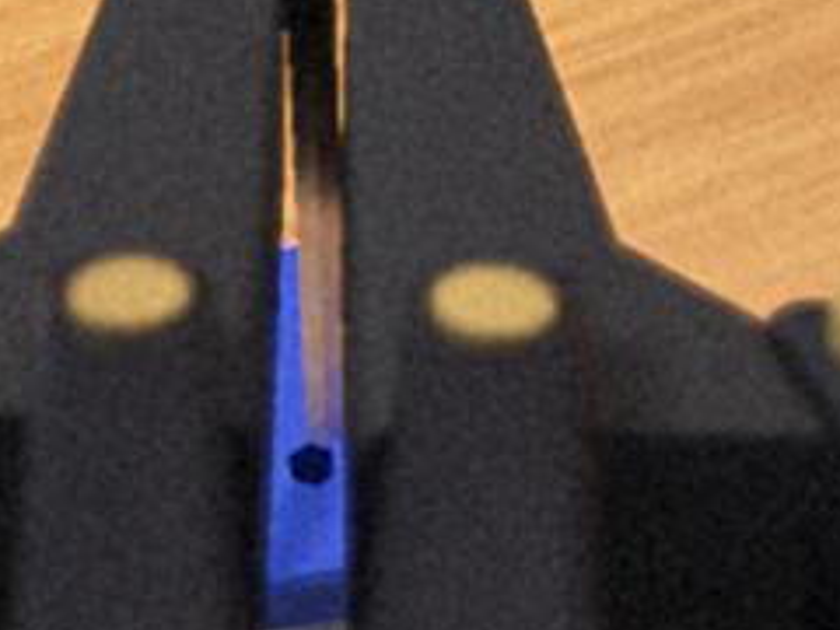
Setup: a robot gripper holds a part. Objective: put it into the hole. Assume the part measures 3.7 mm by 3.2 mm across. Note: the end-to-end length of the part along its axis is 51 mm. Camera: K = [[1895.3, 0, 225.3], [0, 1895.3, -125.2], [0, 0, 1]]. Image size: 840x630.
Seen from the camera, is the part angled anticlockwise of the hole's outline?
No
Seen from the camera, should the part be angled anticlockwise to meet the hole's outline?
Yes
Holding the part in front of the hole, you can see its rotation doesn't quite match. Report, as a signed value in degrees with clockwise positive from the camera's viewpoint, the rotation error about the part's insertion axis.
+13 degrees
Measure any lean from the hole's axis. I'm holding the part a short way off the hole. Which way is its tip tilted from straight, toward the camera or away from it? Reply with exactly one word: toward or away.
away
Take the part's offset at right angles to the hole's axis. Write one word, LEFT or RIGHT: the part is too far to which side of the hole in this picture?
RIGHT
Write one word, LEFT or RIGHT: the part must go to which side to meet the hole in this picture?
LEFT
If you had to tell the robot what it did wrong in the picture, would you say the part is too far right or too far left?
I'd say it's too far right.
